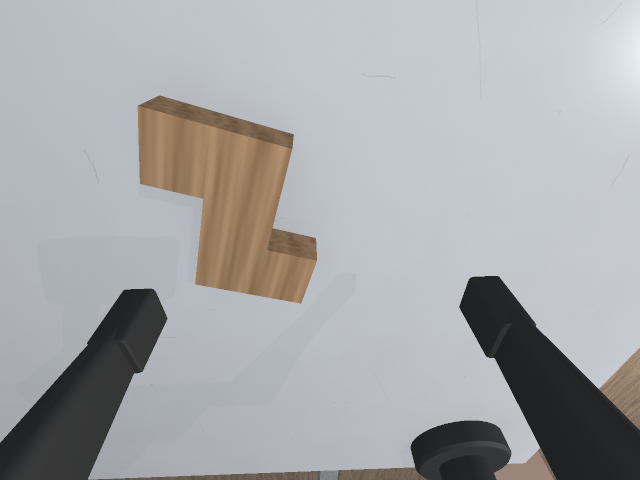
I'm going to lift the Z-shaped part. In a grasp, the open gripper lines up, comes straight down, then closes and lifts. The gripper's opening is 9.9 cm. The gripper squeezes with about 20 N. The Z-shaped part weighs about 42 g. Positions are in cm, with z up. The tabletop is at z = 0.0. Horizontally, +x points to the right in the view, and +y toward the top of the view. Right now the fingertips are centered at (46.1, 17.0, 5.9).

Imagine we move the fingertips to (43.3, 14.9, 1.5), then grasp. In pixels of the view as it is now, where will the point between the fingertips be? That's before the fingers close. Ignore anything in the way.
(254, 265)

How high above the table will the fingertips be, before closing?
1.5 cm

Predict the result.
It's held firmly, and lifts cleanly.

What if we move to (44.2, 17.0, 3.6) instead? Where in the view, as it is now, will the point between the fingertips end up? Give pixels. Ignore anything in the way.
(263, 255)

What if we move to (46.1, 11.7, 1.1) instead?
(313, 304)

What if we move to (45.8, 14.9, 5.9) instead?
(308, 339)

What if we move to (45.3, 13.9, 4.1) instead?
(296, 319)
